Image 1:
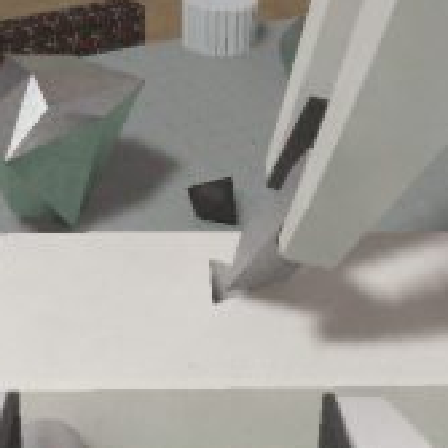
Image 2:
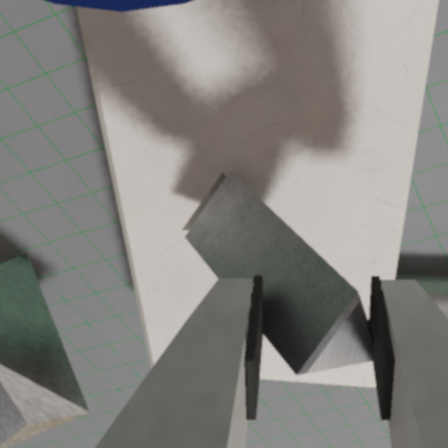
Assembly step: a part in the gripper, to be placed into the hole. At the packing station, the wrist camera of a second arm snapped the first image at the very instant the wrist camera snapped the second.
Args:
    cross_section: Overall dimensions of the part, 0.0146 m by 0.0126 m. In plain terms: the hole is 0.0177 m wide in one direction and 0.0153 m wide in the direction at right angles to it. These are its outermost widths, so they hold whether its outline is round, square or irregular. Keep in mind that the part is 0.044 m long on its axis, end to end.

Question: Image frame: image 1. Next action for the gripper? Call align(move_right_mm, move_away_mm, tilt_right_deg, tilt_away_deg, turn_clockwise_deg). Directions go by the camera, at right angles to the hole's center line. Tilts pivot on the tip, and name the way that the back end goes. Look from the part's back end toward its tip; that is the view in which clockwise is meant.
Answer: align(-3.3, -0.2, -16, 32, -13)
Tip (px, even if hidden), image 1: (249, 269)
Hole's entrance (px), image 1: (234, 280)
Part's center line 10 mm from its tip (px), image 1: (264, 253)
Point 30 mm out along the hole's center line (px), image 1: (239, 162)
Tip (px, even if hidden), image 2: (222, 212)
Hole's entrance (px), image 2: (225, 213)
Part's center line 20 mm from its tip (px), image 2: (271, 263)
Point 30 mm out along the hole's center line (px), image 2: (197, 340)
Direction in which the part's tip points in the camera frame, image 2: [-0.49, -0.46, 0.74]
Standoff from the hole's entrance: 3.0 mm
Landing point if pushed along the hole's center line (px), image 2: (225, 200)
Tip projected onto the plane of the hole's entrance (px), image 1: (249, 281)
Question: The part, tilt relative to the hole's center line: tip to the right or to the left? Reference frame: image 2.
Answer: Left
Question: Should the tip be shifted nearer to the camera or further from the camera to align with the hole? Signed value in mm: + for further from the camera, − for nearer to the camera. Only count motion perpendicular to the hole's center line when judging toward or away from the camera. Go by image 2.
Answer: 3.3
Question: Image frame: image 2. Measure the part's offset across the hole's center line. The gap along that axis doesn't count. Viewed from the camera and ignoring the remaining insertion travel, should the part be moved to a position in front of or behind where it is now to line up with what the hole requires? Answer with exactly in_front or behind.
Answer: behind
